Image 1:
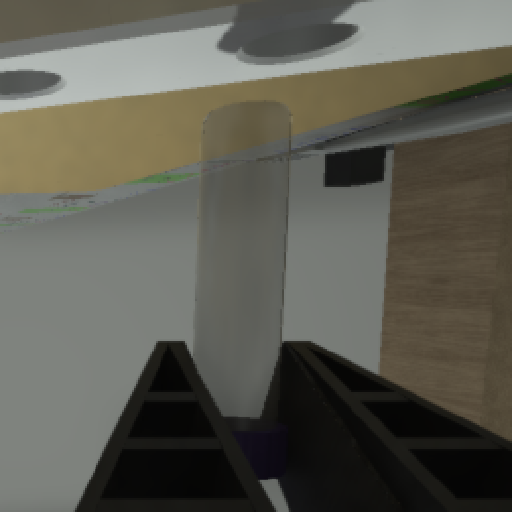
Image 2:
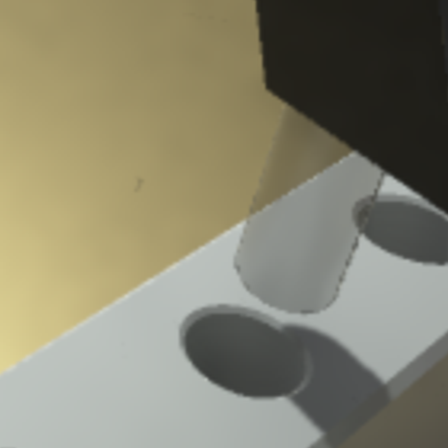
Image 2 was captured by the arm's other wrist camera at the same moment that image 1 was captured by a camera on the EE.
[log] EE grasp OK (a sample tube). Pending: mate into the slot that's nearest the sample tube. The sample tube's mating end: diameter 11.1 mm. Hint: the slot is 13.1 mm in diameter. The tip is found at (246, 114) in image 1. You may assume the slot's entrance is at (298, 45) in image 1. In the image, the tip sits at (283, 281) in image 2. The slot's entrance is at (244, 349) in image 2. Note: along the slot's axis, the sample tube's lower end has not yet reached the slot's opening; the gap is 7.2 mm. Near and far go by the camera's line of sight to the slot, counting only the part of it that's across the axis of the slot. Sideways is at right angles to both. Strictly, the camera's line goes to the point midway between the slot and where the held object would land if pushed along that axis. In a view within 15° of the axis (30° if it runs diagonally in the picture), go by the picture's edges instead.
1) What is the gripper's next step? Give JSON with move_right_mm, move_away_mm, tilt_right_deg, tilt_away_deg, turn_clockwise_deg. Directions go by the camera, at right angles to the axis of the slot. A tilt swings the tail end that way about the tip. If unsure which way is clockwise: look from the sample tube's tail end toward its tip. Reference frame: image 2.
{"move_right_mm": -2.7, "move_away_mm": -5.2, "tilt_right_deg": -6, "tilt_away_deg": 1, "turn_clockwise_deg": 0}
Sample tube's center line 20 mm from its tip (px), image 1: (239, 273)
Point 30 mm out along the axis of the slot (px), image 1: (290, 293)
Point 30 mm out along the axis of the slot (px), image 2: (282, 137)
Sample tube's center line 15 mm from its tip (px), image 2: (318, 182)
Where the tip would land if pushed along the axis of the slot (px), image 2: (274, 327)
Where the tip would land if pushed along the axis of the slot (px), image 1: (247, 53)
